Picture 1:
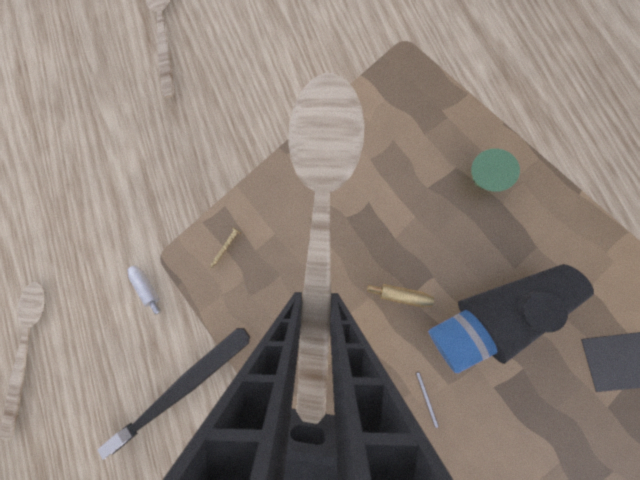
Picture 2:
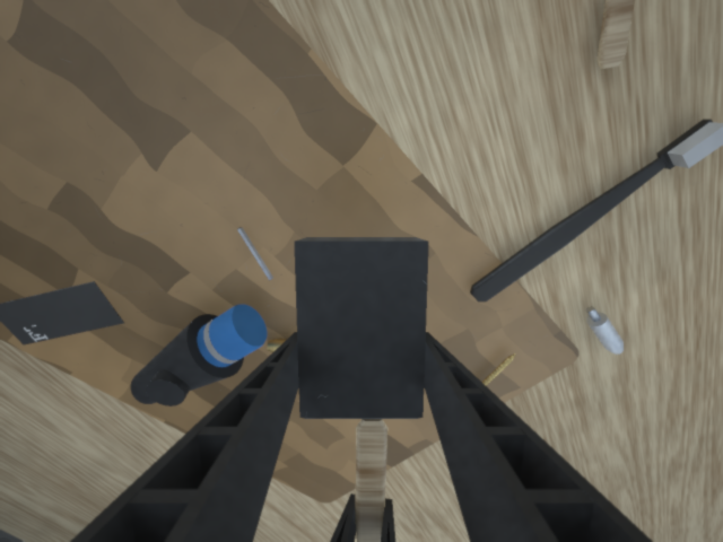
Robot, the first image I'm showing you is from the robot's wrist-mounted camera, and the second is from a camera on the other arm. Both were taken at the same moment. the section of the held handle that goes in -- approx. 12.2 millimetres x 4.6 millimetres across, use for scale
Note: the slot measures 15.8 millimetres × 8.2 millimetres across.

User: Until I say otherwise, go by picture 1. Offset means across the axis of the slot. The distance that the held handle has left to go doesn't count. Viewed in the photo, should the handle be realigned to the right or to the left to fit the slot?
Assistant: Left
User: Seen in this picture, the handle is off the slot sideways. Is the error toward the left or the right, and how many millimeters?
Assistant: Toward the right, 1 mm
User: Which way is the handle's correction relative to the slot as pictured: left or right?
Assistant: Left
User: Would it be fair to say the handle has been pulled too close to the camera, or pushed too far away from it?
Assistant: pushed
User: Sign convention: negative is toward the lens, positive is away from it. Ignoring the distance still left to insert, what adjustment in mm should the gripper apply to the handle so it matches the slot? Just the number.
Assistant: -1
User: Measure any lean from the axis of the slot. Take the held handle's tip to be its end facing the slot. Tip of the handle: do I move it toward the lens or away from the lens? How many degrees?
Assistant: Away from the lens, 4°
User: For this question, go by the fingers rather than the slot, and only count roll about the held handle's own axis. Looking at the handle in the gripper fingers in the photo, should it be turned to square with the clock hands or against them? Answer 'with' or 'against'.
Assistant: against
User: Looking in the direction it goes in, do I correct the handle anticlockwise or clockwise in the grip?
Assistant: anticlockwise
